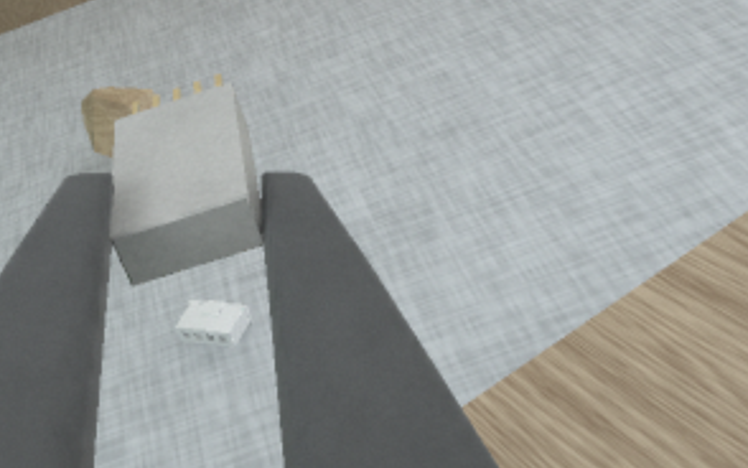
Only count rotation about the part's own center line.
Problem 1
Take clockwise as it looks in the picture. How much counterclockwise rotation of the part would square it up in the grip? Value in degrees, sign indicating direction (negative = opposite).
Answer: -19
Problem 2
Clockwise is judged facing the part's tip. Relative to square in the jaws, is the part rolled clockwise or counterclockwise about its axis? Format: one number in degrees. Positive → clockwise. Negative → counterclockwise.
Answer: 19
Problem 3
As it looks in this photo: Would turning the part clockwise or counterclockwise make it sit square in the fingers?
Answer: clockwise
